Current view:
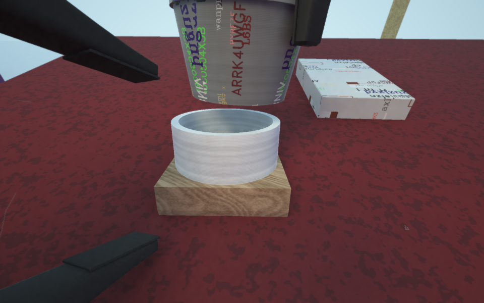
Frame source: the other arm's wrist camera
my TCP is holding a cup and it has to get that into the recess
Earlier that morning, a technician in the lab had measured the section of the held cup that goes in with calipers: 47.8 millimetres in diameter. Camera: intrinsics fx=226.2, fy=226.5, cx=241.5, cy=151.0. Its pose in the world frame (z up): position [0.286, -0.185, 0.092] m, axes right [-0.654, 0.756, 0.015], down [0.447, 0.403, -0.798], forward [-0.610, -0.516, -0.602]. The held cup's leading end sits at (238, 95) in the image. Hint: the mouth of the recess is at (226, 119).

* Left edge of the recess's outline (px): (179, 118)
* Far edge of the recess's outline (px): (227, 109)
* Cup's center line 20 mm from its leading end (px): (240, 53)
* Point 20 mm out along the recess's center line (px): (226, 80)
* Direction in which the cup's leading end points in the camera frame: [-0.05, 0.91, 0.41]
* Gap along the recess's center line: 12.8 mm
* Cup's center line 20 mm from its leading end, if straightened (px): (239, 53)
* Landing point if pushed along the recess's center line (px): (238, 119)

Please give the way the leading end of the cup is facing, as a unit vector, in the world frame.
[0.19, 0.12, -0.97]

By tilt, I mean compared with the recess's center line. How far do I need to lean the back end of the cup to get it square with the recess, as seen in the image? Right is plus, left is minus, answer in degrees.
-2°

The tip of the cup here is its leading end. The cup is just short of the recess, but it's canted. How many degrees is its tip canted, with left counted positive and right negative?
+2°

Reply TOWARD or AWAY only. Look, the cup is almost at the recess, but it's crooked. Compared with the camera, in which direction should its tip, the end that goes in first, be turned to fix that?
TOWARD

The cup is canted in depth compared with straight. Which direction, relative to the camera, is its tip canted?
Away from the camera

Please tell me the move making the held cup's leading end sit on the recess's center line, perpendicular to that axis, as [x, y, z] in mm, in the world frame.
[4.8, -4.5, 0.2]

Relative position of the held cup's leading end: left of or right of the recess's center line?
Right

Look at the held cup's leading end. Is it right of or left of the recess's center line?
Right

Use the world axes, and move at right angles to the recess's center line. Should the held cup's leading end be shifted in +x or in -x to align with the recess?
+x

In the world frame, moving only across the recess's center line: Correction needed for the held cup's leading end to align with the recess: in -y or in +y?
-y

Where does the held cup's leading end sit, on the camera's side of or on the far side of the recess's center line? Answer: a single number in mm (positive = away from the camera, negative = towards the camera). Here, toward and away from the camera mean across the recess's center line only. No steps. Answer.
0.4

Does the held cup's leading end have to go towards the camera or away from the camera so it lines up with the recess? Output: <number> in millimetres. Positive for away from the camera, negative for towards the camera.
-0.4
